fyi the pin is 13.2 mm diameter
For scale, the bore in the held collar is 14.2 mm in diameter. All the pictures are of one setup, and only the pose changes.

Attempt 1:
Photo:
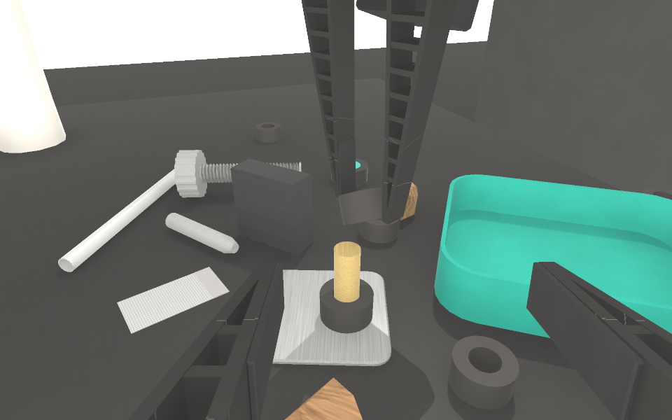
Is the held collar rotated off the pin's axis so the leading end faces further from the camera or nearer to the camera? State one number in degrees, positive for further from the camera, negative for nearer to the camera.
-31.2

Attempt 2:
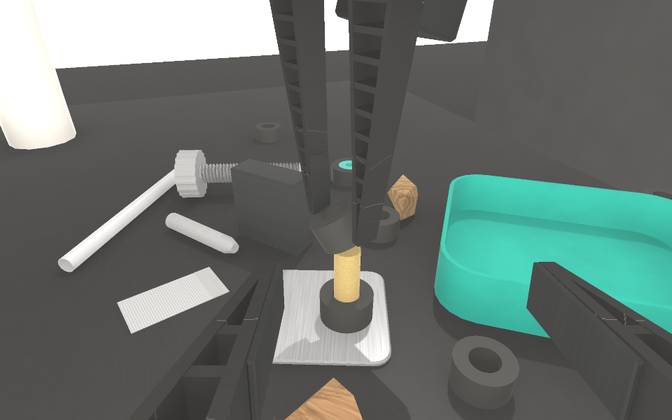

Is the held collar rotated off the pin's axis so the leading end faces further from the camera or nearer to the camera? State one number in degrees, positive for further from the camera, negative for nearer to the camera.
-8.7

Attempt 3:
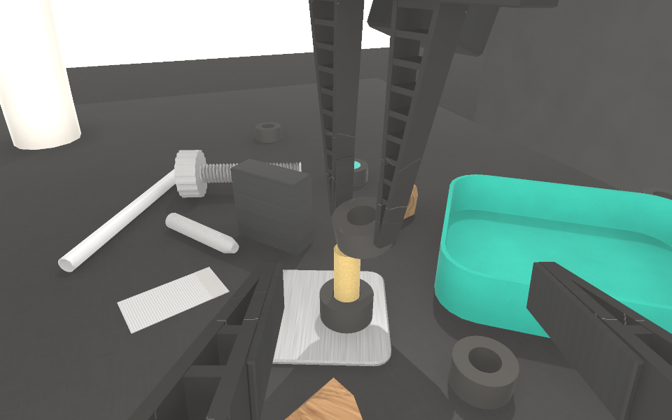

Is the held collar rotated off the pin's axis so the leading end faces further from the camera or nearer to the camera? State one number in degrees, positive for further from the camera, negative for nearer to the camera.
10.1

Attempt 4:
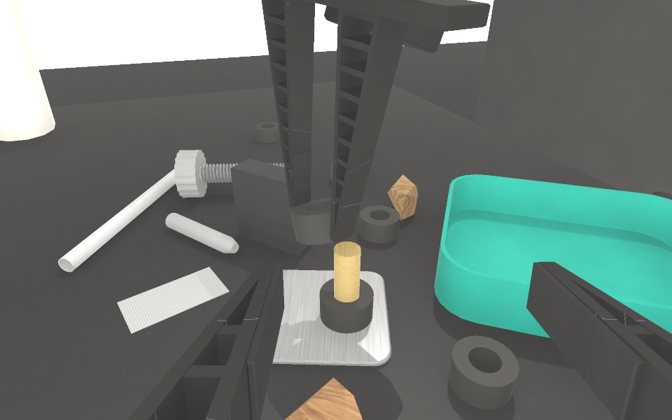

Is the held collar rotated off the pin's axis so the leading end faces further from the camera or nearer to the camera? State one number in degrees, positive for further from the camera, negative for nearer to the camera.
-13.5

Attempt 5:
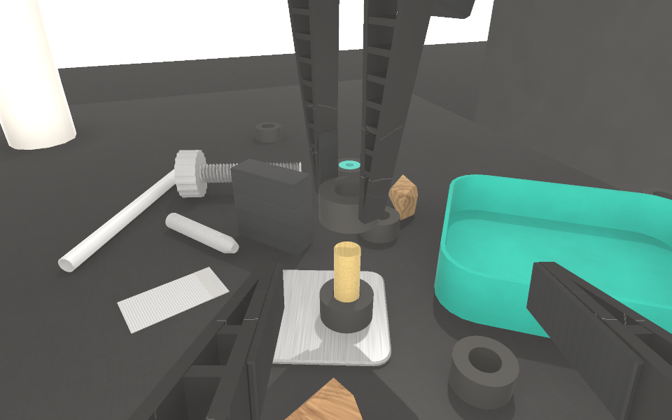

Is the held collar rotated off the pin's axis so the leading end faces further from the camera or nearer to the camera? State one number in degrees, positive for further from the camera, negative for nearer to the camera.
0.0

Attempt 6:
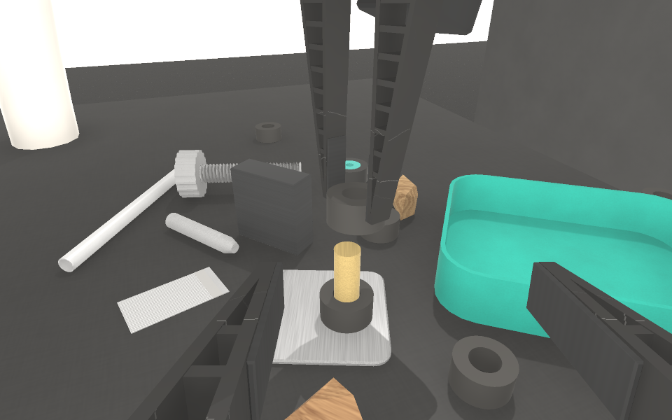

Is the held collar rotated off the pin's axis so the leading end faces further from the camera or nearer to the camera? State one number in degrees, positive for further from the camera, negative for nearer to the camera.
-3.9

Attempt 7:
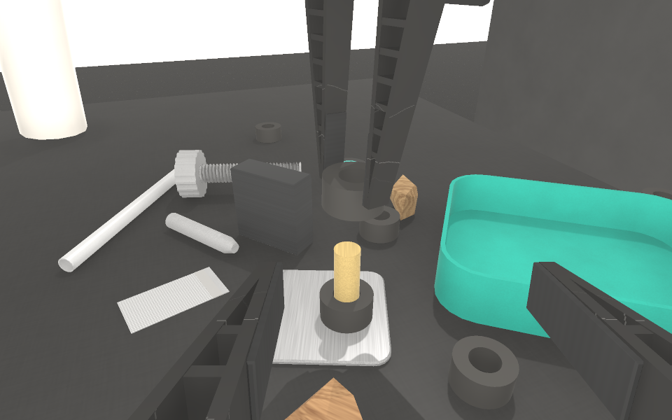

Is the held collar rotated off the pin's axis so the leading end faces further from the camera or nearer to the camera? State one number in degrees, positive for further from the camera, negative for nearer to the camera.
1.7

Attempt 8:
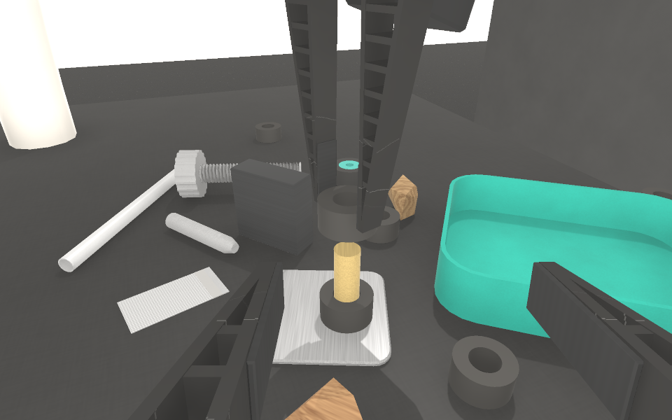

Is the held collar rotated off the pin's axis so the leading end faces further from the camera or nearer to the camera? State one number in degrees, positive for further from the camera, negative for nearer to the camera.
0.0
